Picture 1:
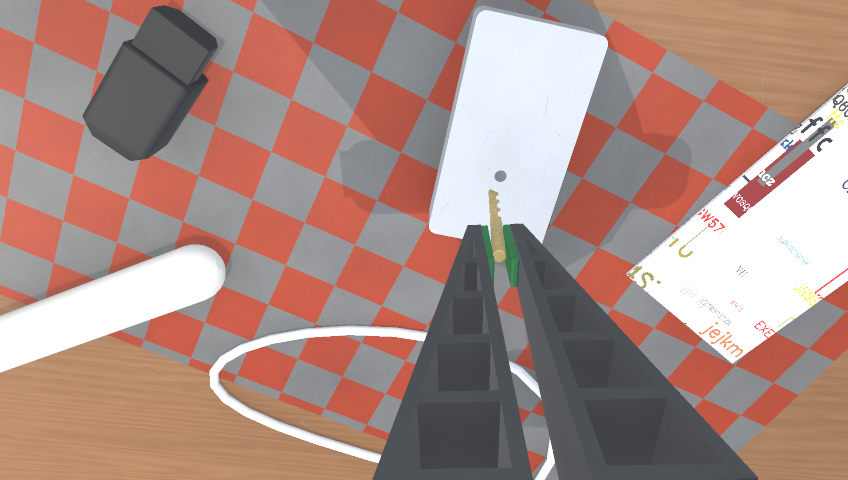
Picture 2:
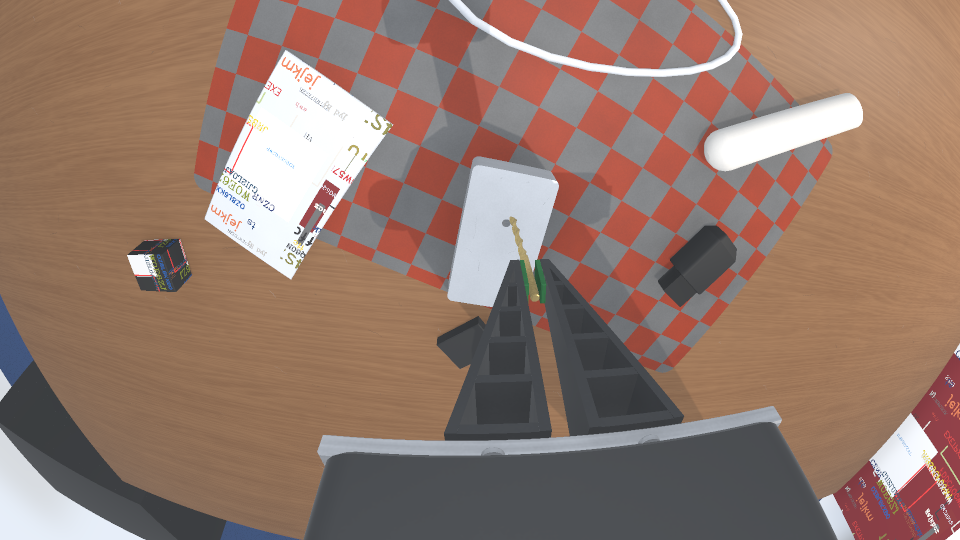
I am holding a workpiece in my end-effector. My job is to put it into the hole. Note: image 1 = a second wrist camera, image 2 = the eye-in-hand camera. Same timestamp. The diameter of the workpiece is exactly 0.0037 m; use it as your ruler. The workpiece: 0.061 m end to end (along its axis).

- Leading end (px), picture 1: [493, 192]
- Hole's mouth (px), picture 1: [500, 176]
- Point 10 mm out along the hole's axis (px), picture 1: [503, 186]
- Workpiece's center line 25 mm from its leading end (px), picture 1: [495, 214]
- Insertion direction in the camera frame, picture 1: [0.03, -0.45, 0.89]
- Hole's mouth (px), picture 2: [506, 223]
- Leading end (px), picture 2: [512, 218]
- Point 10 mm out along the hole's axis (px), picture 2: [507, 231]
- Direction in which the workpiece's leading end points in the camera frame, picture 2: [-0.08, -0.60, 0.79]
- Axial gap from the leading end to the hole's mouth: 4.6 mm
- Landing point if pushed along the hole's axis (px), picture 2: [511, 214]
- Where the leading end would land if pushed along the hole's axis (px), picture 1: [492, 188]

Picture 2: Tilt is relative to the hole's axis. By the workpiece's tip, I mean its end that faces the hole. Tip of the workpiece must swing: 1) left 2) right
2

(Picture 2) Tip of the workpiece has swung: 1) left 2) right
1

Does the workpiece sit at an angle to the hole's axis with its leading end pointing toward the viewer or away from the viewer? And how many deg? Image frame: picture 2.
Toward, 7°

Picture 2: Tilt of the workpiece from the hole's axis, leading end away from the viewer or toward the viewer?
Toward

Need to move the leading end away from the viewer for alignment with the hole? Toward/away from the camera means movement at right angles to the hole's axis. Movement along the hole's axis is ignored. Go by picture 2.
Yes

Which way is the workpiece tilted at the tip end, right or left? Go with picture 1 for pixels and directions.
Right

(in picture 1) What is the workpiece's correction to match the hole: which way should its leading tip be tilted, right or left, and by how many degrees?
Left, 2 degrees
